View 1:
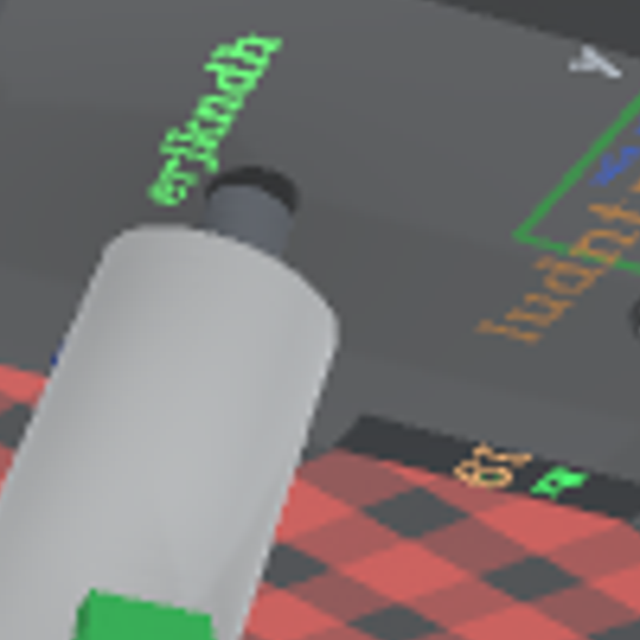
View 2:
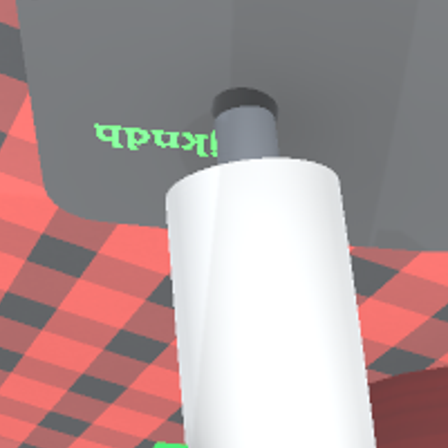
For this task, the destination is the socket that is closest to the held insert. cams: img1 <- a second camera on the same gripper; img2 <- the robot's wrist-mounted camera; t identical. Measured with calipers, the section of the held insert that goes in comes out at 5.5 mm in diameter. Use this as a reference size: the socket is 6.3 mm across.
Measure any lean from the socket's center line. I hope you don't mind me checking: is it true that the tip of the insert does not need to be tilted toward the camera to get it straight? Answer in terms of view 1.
Yes
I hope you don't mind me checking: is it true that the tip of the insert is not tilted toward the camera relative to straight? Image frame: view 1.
No
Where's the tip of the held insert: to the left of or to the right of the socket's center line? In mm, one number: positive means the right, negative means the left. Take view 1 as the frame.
0.0
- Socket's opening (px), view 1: [251, 198]
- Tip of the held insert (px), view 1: [251, 210]
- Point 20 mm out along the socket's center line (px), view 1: [257, 470]
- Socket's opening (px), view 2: [244, 110]
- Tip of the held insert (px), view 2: [243, 119]
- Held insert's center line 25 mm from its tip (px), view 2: [274, 391]
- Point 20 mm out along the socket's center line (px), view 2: [222, 299]
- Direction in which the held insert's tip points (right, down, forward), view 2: [-0.08, -0.87, 0.49]
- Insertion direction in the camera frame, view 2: [0.12, -0.71, 0.69]
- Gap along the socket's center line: 1.0 mm
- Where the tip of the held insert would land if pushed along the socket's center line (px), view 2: [244, 110]
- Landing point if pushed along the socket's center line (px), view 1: [251, 198]
